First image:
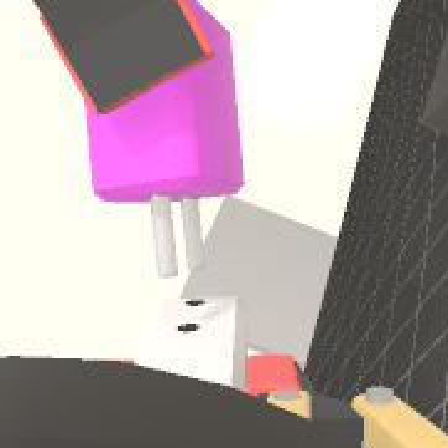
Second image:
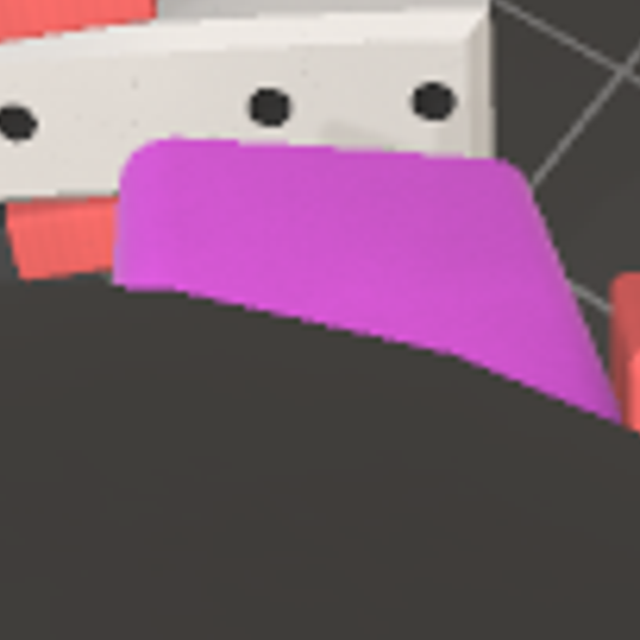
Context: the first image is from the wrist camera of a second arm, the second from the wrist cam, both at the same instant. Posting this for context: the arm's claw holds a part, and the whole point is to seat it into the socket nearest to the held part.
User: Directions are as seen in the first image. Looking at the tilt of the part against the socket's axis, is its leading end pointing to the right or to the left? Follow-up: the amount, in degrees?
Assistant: 3 degrees right

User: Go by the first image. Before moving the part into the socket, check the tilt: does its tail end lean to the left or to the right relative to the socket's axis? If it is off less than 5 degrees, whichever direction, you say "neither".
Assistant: neither

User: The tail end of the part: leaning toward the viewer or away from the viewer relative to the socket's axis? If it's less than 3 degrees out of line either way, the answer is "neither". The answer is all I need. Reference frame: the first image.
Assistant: Away

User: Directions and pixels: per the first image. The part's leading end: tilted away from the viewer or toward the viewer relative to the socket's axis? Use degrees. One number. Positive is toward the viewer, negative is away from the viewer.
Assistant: 12

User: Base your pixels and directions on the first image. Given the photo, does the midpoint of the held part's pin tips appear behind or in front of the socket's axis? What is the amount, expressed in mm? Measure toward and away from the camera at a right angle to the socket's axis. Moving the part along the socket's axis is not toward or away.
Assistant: 4.7 mm in front

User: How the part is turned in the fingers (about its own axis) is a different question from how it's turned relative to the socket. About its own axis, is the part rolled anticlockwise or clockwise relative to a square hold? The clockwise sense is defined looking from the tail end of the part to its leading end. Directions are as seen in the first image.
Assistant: Clockwise

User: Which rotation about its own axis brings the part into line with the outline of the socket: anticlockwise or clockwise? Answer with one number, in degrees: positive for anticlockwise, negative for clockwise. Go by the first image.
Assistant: 14

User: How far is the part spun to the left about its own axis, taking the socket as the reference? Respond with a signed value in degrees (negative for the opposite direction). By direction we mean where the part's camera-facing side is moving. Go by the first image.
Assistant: 14

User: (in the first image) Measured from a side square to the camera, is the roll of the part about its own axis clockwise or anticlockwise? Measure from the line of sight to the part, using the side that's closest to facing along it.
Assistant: Clockwise

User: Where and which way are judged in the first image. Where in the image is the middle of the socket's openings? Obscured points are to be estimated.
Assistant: [192, 314]

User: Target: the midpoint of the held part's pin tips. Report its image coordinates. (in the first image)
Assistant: [183, 272]

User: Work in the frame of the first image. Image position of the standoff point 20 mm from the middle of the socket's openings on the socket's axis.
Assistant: [187, 234]

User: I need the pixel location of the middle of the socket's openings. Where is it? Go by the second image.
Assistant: [351, 104]

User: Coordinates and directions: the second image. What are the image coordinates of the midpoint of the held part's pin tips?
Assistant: [299, 158]

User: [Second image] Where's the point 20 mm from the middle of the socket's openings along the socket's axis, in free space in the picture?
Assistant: [337, 207]

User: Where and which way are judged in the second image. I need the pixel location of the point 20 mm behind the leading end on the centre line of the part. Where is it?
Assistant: [317, 258]

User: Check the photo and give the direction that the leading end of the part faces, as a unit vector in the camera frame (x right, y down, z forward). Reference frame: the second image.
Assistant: [-0.23, -0.64, 0.74]

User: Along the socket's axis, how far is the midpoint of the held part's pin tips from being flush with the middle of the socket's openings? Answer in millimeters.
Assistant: 11.9 mm

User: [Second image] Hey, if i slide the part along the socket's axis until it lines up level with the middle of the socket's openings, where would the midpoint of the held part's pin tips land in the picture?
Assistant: [309, 99]

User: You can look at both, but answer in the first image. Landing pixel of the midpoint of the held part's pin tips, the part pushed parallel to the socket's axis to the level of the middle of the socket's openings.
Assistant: [186, 321]

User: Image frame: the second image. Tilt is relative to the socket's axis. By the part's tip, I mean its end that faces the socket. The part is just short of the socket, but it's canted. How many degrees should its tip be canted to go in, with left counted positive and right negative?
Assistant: -10°

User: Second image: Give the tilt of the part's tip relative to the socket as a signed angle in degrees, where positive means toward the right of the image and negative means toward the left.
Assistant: -10°
